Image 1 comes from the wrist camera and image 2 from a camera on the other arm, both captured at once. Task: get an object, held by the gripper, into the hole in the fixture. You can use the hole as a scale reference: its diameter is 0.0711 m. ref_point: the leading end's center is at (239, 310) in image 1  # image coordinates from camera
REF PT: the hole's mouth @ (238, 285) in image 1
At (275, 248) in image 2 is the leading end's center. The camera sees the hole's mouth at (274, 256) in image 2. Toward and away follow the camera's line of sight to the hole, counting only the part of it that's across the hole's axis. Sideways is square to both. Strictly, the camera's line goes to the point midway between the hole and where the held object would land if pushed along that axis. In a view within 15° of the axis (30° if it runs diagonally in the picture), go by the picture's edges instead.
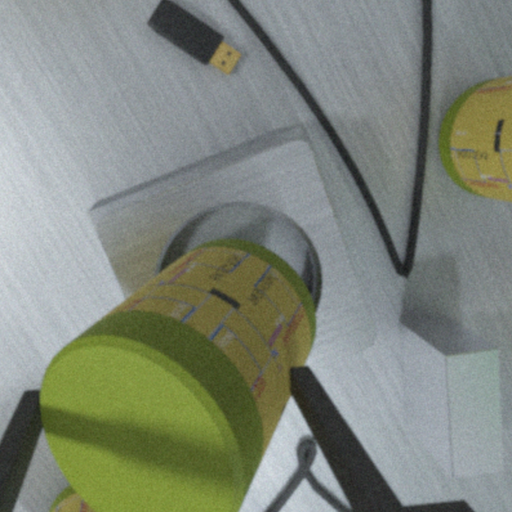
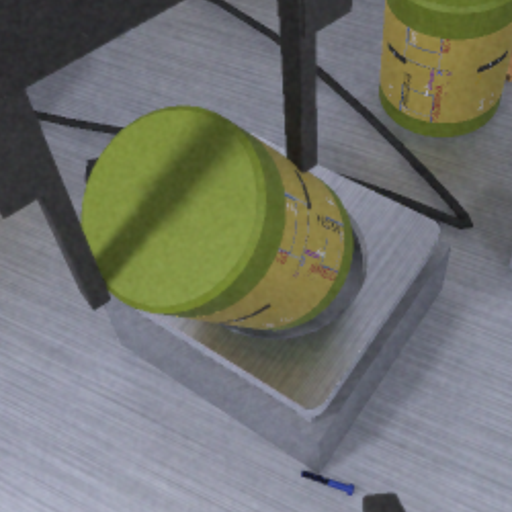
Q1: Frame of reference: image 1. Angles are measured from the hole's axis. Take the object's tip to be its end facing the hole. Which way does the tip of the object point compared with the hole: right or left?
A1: Right
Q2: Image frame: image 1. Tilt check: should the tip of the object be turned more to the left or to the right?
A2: left
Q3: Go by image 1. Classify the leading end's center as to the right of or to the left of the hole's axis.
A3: Left
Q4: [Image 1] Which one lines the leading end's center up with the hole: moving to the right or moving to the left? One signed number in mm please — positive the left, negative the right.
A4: -5
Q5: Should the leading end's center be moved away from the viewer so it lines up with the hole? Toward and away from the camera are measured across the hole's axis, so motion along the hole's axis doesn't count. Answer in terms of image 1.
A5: No
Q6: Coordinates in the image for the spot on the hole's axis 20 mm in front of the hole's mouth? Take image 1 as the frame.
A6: (247, 300)
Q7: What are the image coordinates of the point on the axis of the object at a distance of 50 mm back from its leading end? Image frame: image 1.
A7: (187, 375)
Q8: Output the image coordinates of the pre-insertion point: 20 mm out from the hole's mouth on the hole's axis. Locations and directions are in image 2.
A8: (271, 229)
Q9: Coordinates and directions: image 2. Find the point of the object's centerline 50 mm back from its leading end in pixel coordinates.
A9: (219, 226)
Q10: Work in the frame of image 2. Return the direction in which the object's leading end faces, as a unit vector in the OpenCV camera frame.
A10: [0.43, 0.17, 0.88]
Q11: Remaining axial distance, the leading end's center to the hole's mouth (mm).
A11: 15 mm
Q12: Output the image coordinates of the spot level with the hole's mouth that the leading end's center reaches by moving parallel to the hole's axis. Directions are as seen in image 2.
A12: (277, 269)
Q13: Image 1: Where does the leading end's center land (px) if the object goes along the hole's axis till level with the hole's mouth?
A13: (233, 298)
